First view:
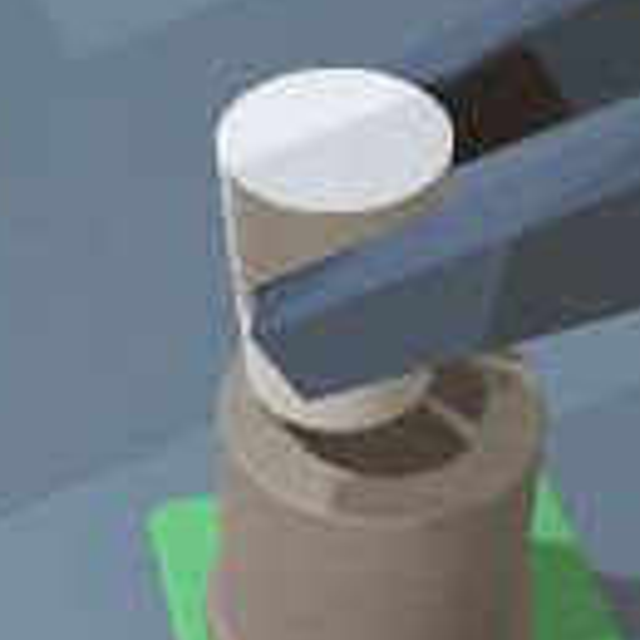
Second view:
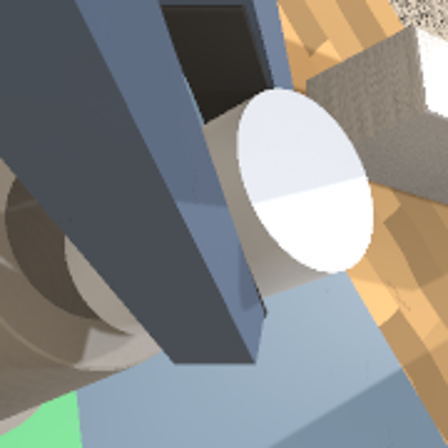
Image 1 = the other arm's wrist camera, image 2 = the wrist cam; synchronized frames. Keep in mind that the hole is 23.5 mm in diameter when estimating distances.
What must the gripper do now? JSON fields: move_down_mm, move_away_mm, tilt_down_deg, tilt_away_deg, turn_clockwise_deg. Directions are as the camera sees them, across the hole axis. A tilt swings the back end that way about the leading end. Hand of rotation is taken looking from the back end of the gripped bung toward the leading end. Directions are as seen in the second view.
{"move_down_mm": -5.6, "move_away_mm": -1.8, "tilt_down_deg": -1, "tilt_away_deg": -3, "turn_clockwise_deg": 0}
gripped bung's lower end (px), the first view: (339, 364)
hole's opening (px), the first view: (384, 402)
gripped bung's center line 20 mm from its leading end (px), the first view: (337, 226)
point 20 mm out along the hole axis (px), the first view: (393, 263)
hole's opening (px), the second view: (87, 234)
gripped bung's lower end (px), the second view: (130, 260)
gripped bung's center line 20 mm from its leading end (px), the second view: (240, 210)
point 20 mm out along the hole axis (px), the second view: (188, 183)
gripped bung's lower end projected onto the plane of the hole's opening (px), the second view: (117, 266)
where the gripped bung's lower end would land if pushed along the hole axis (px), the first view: (339, 383)

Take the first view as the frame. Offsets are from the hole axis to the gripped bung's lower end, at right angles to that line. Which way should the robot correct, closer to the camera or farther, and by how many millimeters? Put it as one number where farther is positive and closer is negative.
-2.7 mm

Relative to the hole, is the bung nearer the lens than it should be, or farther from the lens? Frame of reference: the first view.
Farther
